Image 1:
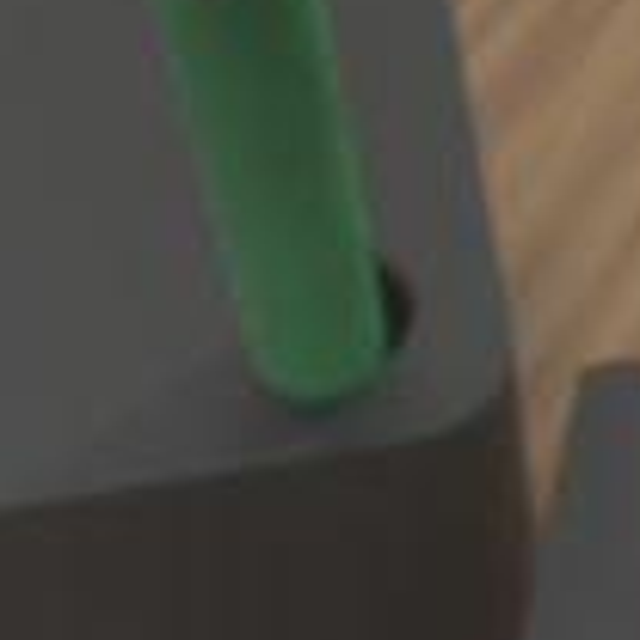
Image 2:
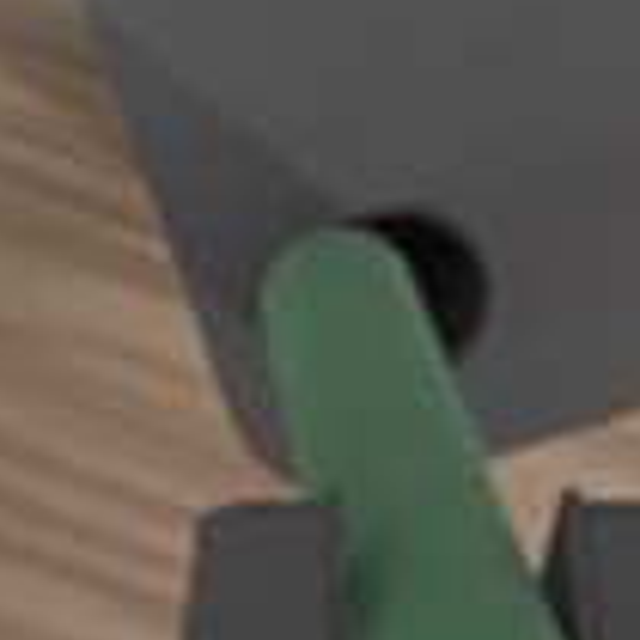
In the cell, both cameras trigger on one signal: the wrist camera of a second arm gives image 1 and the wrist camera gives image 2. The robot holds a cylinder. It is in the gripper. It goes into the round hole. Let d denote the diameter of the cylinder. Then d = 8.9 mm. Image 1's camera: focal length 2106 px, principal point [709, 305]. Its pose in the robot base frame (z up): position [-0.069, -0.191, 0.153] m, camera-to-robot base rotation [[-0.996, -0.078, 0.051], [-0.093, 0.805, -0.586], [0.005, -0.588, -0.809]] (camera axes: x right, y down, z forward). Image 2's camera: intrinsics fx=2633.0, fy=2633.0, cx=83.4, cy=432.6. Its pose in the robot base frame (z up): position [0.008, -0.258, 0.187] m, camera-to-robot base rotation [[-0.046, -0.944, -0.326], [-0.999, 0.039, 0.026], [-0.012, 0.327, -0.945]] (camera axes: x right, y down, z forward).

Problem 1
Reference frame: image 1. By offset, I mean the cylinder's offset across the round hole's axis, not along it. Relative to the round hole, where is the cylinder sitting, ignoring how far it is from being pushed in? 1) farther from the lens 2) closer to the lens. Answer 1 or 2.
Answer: 2
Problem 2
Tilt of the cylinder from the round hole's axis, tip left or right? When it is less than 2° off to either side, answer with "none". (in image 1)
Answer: none
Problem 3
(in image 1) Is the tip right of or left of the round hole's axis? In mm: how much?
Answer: left, 1.6 mm
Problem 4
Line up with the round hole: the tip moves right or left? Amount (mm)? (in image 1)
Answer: right, 1.6 mm
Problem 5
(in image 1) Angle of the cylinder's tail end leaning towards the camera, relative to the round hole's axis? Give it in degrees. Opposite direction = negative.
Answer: 0
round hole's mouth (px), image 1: [334, 309]
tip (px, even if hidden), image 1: [320, 349]
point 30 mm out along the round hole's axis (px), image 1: [261, 2]
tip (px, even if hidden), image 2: [336, 297]
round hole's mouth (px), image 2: [395, 298]
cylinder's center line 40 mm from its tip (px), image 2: [416, 552]
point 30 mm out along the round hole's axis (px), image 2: [457, 470]
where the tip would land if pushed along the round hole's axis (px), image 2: [335, 296]
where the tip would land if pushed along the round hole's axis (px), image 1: [320, 351]
